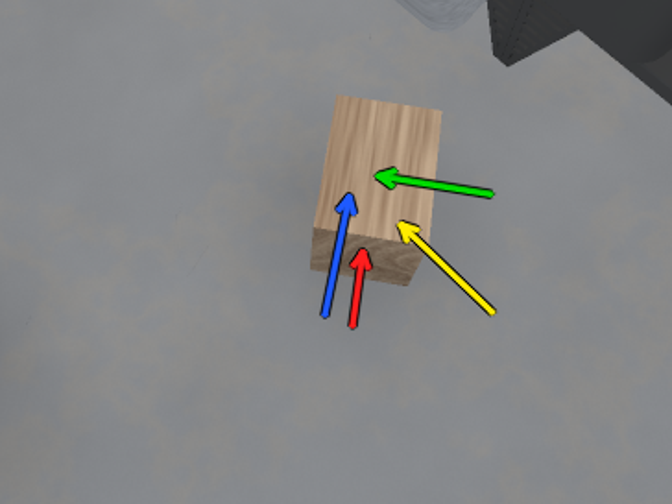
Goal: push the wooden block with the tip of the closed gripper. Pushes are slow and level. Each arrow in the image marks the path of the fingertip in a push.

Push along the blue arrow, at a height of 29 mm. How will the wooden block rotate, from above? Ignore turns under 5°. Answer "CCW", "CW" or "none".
CW

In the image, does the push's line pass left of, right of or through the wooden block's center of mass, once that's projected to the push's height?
Left of it

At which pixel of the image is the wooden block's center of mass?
(373, 193)
